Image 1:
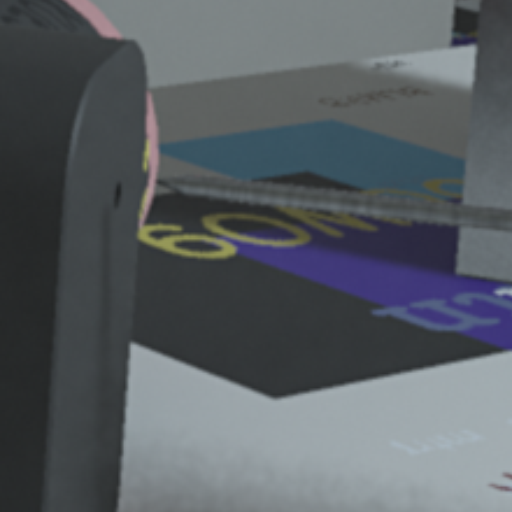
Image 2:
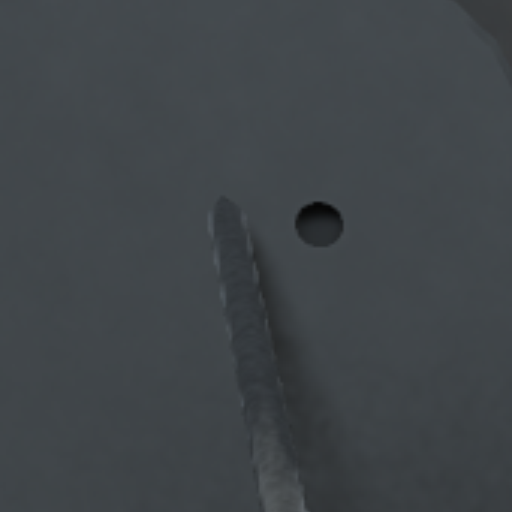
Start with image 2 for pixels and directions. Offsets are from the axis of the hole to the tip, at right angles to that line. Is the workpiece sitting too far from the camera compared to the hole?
No
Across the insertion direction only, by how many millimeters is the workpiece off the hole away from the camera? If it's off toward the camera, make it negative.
-2 mm
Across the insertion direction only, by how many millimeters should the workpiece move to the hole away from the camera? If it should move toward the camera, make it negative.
+2 mm
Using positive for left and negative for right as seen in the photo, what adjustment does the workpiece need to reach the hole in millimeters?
-5 mm
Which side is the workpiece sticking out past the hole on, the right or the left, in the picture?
left
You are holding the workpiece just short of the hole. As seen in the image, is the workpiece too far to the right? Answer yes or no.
No
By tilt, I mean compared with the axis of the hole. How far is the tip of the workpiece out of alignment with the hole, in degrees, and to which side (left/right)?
9 degrees, left
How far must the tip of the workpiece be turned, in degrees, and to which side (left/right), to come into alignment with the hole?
9 degrees, right
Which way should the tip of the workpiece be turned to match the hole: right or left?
Right
